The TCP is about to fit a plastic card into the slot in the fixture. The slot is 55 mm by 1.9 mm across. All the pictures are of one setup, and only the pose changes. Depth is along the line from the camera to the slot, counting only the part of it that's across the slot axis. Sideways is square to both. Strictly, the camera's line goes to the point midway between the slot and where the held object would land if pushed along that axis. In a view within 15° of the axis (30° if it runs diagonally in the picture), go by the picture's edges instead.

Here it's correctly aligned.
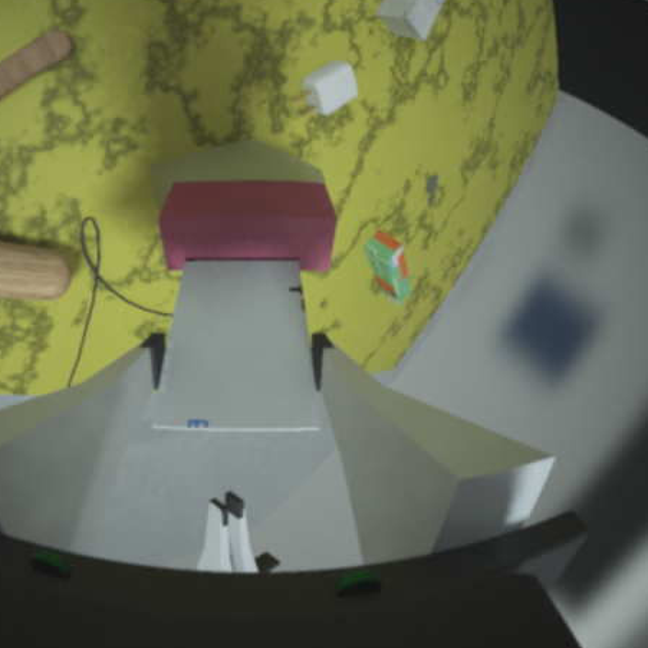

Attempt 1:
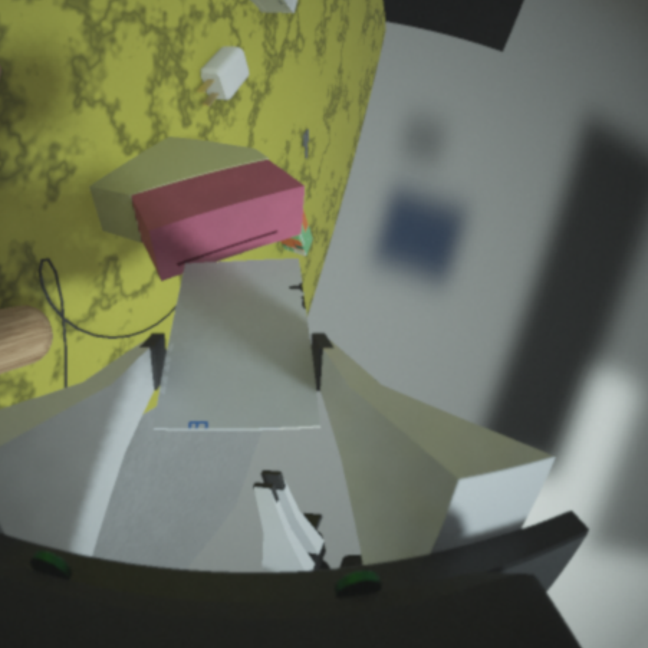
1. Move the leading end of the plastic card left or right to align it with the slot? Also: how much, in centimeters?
left, 0.04 cm

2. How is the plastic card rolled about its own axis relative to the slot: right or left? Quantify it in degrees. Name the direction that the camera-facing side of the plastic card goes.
left, 2°
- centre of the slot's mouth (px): (229, 247)
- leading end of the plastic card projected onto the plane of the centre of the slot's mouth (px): (230, 246)

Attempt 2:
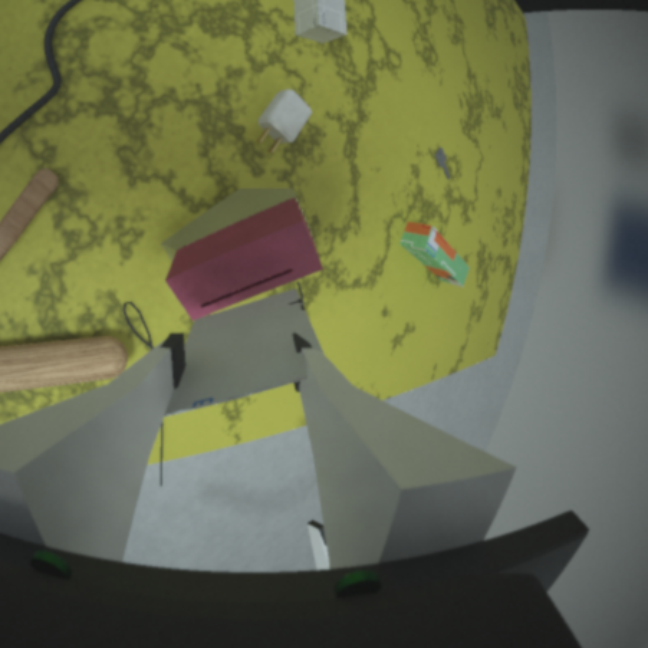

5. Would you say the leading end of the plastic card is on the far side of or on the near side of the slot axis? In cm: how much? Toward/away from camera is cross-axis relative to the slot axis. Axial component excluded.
near side, 0.01 cm

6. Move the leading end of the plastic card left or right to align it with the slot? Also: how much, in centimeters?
left, 0.02 cm

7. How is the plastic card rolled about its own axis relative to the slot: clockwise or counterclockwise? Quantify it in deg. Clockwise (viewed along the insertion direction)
clockwise, 7°
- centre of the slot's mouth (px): (244, 289)
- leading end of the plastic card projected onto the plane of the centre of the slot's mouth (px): (245, 288)

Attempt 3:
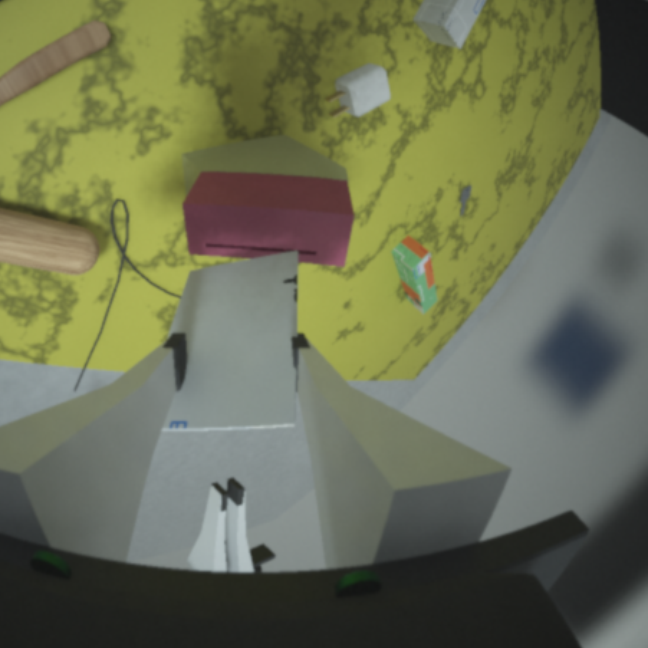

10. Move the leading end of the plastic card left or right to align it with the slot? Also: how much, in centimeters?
right, 0.73 cm

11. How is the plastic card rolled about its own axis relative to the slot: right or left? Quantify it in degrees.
left, 17°
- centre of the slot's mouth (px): (259, 249)
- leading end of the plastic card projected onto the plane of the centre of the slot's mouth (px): (244, 247)

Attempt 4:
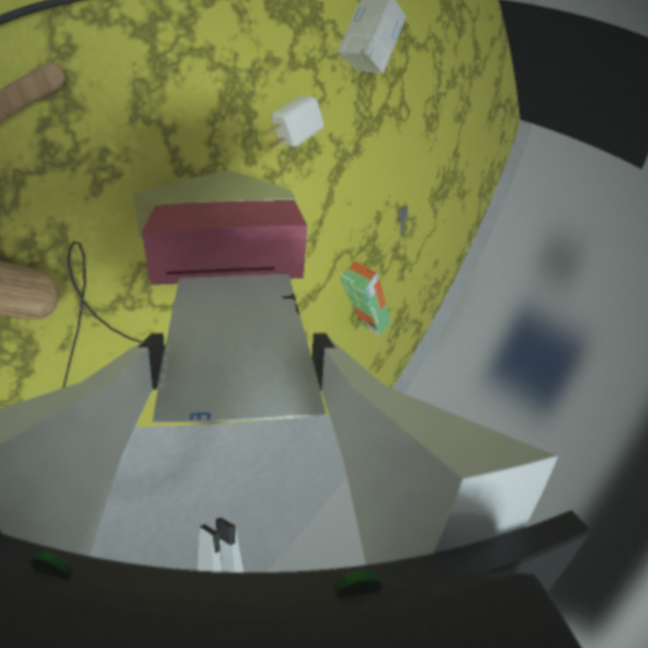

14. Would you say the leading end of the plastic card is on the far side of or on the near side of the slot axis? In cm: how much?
near side, 0.06 cm

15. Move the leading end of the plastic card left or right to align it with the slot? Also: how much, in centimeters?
left, 0.68 cm

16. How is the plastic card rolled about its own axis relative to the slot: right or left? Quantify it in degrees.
0°
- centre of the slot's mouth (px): (220, 270)
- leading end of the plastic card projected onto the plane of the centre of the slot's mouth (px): (233, 269)
